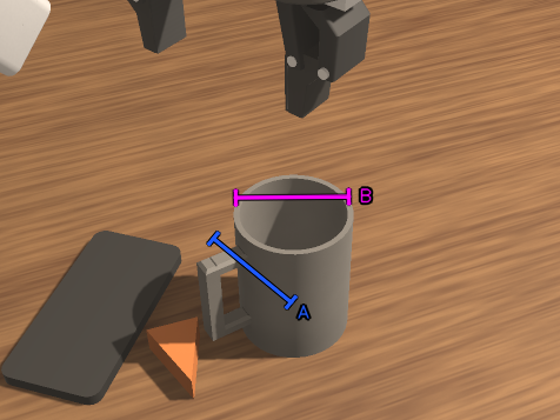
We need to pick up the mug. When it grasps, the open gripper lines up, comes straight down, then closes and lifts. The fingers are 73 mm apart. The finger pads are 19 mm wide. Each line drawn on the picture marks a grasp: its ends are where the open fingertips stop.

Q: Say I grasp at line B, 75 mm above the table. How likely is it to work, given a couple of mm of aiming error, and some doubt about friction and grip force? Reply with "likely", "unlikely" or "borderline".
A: unlikely
